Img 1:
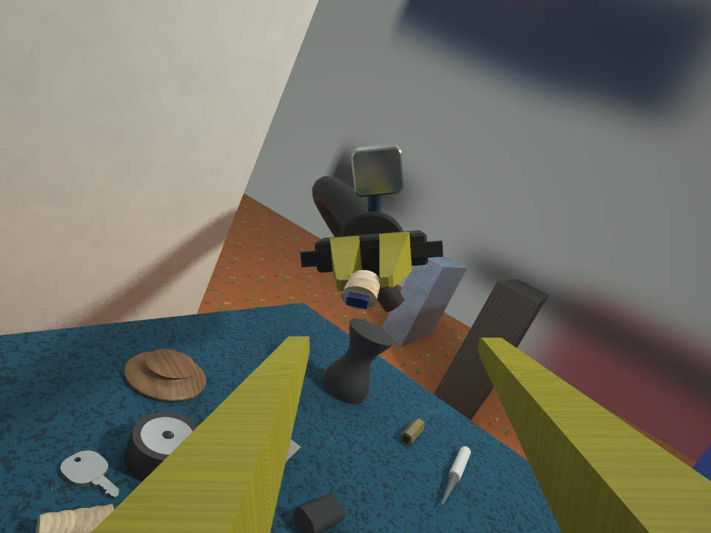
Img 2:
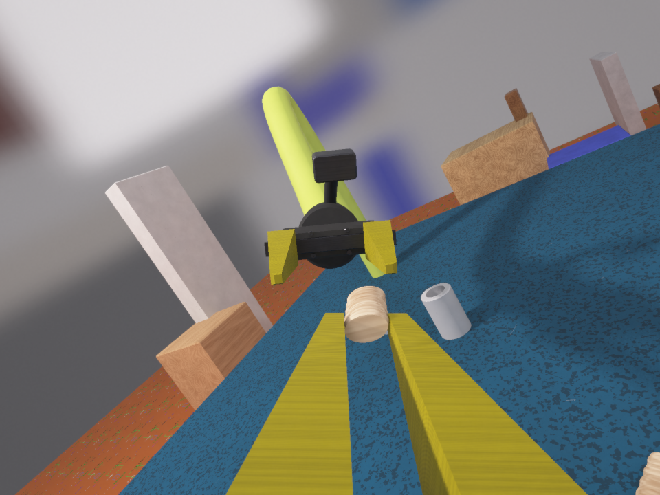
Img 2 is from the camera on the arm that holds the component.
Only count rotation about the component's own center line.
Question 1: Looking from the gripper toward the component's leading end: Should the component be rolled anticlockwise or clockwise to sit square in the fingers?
clockwise
